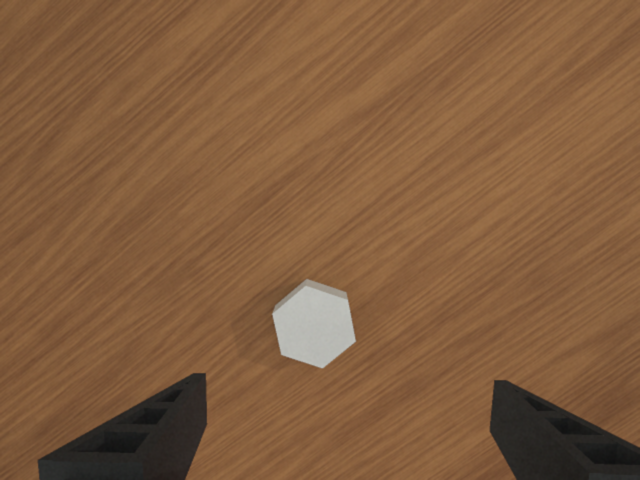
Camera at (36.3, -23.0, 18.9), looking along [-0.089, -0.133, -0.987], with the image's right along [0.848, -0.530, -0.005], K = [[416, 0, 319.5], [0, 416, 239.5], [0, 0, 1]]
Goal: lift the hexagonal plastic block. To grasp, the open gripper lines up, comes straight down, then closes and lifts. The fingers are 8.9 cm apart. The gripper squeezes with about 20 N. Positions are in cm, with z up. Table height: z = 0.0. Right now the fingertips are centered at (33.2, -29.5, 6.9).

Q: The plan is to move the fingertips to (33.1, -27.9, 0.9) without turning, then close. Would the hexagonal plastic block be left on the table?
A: No

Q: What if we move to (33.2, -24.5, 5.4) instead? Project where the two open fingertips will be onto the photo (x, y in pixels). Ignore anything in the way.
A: (133, 256) and (402, 262)

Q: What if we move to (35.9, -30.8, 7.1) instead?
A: (301, 392) and (592, 399)

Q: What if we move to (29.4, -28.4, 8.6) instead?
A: (54, 466) and (375, 474)

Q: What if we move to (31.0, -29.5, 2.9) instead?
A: (188, 372) and (403, 377)
